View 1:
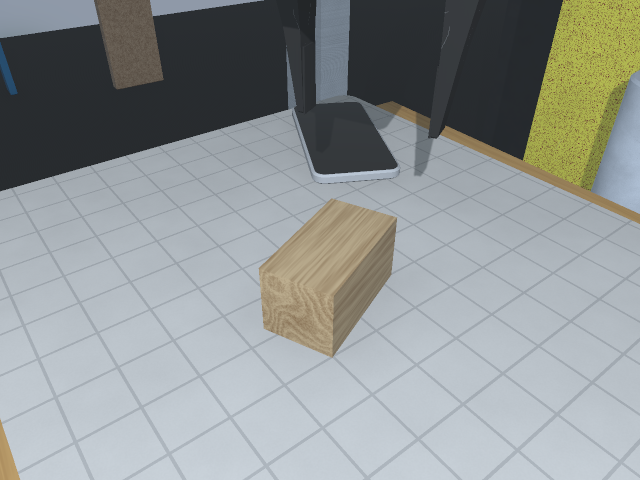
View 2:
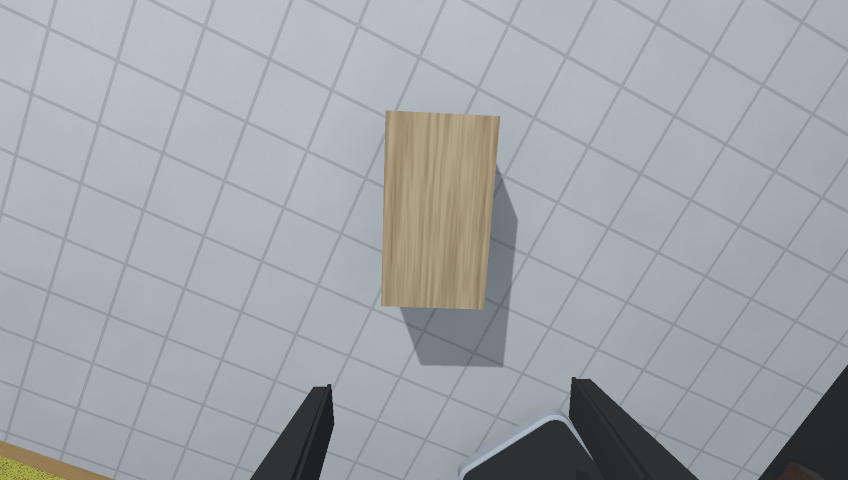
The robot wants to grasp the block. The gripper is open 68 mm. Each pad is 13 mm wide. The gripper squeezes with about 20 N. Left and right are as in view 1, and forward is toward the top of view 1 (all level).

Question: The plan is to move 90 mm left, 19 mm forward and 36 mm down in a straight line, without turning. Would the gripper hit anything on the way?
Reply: No
